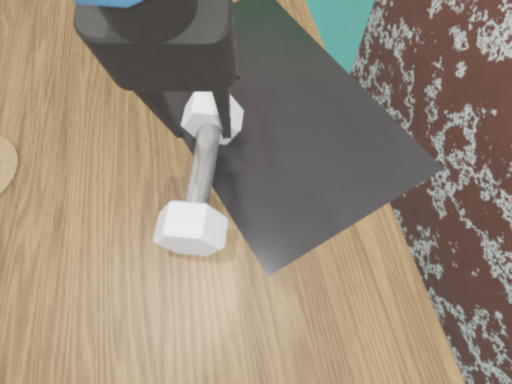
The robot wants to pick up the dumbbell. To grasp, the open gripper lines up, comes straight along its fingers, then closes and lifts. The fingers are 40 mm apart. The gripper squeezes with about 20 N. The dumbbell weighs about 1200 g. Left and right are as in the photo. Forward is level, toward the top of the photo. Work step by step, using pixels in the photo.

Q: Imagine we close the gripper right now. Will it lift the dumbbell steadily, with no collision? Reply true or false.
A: Open fingertips: [185, 136] and [223, 136]
Their height above the table: 37 mm
Way in: clear.
The fingers overlap it by 4 mm from their tips.
They meet a corner or a slope.
That's too steep for friction to hold.
Answer: false
